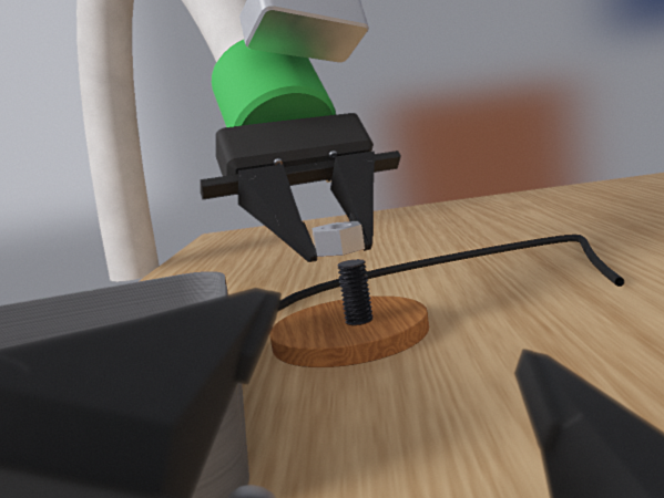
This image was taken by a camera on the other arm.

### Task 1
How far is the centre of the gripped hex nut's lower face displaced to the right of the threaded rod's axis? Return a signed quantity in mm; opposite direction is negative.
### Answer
-5.3
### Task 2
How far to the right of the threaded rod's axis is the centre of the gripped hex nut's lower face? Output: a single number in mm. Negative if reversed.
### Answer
-5.3
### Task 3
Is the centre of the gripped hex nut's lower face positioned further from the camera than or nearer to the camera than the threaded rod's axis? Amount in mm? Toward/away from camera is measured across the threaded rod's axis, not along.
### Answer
Unclear from this view: somewhere between 1.0 mm nearer and 11.0 mm further. I'd look again from closer, or from another side.
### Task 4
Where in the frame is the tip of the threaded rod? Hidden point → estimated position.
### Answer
(351,262)
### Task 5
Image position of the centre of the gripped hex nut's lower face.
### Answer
(339,250)
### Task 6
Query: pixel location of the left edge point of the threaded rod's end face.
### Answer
(337,264)
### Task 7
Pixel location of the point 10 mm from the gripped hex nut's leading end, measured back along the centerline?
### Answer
(337,232)
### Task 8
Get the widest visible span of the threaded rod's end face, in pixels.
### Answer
27
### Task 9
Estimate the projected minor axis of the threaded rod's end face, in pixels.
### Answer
6
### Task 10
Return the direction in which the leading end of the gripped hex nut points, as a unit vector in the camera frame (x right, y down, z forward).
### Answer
[0.12, 0.98, 0.15]
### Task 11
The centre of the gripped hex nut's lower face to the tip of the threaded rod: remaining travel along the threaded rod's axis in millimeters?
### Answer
6.2 mm
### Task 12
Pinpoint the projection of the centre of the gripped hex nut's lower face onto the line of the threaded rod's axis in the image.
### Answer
(349,251)
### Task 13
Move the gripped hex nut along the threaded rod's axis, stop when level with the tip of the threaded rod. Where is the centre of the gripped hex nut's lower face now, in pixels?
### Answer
(341,261)
